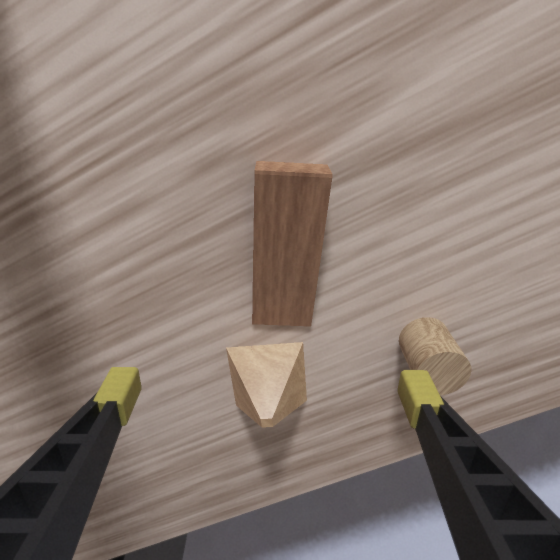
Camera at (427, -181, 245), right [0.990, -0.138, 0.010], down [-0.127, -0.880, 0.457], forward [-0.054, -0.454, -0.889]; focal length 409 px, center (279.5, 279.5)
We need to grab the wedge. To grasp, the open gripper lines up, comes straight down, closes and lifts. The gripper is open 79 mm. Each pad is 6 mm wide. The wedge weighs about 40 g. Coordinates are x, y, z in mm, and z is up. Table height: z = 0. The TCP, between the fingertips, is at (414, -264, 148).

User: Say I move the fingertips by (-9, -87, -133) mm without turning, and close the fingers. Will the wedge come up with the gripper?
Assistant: No.
